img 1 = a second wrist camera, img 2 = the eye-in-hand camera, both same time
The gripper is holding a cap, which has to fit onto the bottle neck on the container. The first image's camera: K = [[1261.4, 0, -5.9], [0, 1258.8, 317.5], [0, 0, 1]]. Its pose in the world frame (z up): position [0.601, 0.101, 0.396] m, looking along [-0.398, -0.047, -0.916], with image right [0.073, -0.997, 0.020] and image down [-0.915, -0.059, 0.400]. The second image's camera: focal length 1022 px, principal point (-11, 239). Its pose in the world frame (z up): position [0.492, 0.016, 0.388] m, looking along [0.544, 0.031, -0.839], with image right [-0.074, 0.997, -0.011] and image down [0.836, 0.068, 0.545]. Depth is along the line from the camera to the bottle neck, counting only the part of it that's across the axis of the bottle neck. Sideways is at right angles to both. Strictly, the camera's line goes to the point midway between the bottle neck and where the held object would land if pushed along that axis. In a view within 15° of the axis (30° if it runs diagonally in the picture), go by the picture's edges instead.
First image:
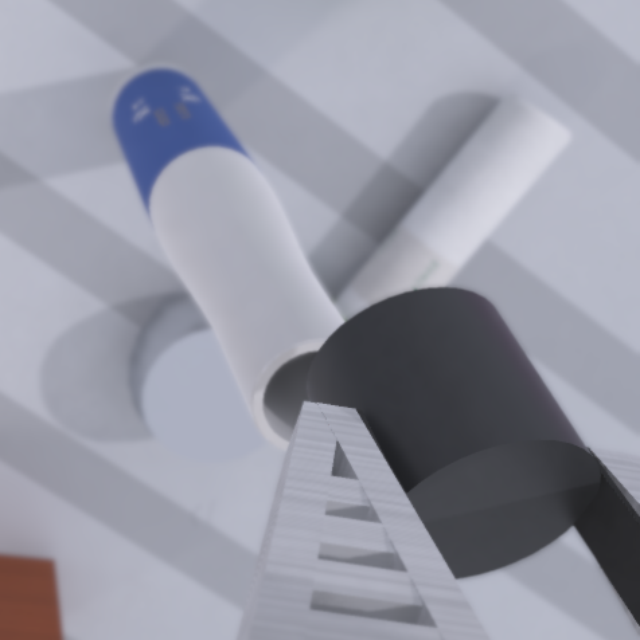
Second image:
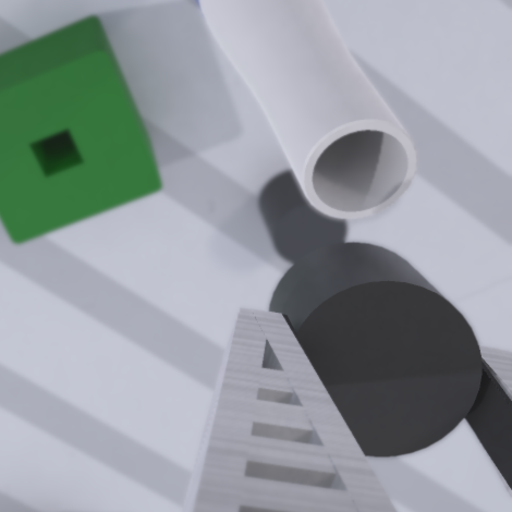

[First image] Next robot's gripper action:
Swing the cap's rear end 8.1 degrees to the left and 20.2 degrees toward the top of the picture, pivoting on its leading end. Shift the cap 3.0 mm to the left and 10.9 mm toward the bottom of the picture. Then slide it straight on.
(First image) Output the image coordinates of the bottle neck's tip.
(316, 399)
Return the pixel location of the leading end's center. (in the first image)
(403, 358)
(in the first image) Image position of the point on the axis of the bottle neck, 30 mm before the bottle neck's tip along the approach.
(413, 574)
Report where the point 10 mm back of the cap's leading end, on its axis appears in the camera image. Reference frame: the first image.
(451, 445)
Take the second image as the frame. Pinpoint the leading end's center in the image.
(349, 318)
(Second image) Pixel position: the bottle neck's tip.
(359, 171)
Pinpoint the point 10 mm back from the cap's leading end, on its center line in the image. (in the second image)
(367, 347)
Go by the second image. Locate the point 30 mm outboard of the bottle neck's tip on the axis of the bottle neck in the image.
(456, 333)
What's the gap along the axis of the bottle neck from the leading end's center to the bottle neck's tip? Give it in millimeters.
13.6 mm
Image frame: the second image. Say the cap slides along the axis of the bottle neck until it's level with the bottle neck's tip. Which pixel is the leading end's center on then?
(317, 250)
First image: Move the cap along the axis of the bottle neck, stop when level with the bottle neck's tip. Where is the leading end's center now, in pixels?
(358, 298)
